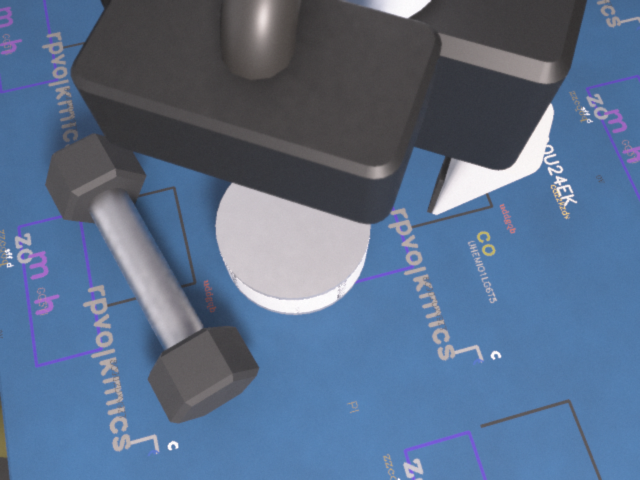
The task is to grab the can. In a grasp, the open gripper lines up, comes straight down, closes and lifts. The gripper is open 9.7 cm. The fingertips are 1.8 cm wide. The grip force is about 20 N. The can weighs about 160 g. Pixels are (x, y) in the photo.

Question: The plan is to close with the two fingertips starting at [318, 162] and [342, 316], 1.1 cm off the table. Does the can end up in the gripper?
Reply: Yes
